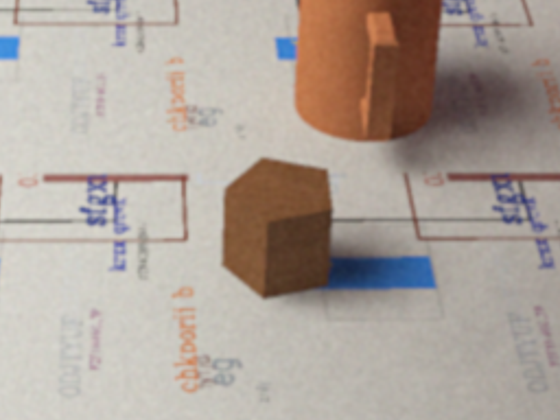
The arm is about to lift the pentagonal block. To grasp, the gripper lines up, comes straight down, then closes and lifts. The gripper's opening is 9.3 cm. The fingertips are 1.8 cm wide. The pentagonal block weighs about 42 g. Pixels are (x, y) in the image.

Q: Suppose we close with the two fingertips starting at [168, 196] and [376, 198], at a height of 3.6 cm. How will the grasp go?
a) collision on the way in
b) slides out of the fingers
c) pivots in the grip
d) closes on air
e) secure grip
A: e
